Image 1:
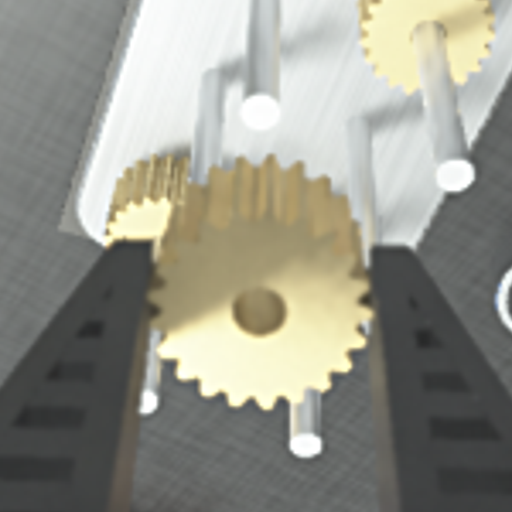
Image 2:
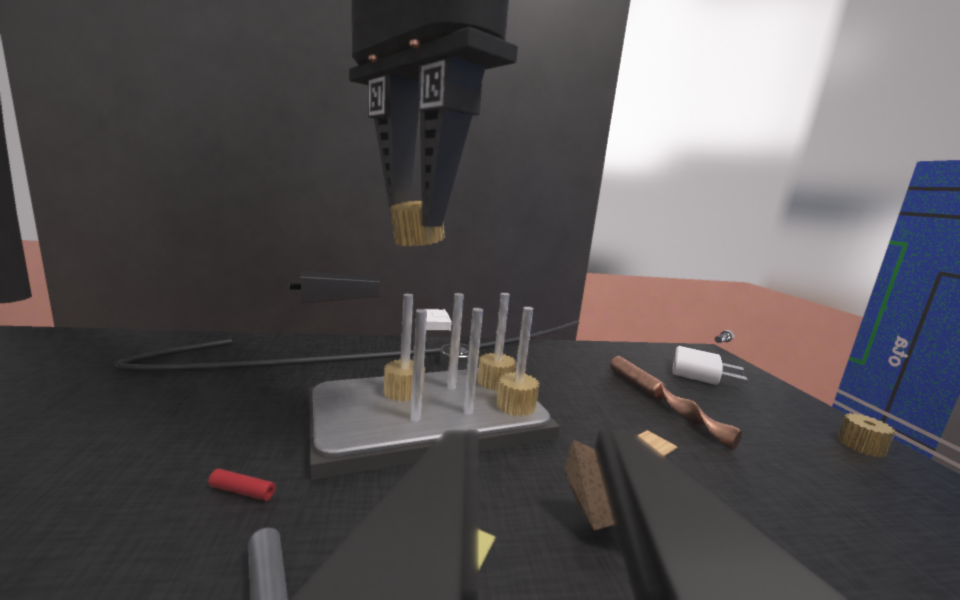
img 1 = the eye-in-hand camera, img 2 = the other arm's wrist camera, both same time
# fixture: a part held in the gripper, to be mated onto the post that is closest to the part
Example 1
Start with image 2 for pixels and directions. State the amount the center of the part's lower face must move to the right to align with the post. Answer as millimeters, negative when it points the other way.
+3

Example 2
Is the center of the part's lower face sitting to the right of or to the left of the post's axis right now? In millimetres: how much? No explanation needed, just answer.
Left, 3 mm

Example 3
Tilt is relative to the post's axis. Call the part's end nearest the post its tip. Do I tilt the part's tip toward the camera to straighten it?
Yes.

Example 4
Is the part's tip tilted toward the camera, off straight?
No.

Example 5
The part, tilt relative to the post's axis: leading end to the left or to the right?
Right

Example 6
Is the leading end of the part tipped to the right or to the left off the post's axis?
Right
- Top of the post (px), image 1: x=260, y=112
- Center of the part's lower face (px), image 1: x=262, y=248
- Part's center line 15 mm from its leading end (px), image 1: x=259, y=307
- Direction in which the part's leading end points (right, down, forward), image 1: [0.01, -0.46, 0.89]
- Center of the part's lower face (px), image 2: x=420, y=239
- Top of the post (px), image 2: x=421, y=311
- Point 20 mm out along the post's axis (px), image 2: x=423, y=272
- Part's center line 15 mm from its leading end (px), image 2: x=416, y=207
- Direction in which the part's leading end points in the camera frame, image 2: [0.07, 0.92, 0.39]
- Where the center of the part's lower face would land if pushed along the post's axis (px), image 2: x=416, y=311
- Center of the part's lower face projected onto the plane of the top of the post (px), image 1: x=266, y=96

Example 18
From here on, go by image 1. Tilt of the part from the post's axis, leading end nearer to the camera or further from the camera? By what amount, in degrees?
Further, 12°

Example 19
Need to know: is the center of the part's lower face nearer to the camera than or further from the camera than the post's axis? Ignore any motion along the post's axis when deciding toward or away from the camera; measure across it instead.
Nearer

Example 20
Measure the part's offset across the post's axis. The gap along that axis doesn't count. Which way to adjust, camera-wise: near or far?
Far.
